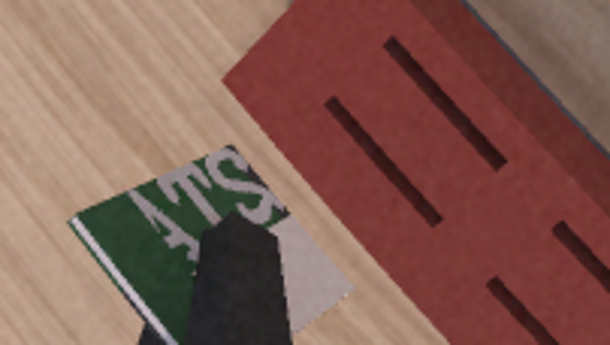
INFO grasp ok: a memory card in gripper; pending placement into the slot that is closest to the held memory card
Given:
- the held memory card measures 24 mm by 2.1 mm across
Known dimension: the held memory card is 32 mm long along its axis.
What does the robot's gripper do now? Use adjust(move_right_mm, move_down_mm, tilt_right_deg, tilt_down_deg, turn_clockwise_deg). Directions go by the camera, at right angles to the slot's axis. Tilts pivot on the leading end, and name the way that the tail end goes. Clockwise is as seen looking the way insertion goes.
adjust(0.1, -0.1, 0, 0, 0)
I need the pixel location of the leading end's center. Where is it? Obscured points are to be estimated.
(288,219)
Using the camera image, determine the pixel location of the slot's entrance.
(382,161)
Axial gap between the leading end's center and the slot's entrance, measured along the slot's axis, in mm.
28 mm
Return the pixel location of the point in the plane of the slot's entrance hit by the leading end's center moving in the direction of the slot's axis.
(382,161)
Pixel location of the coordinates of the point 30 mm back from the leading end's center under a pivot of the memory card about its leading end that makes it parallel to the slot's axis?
(150,300)
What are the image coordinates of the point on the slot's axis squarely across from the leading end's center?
(288,219)
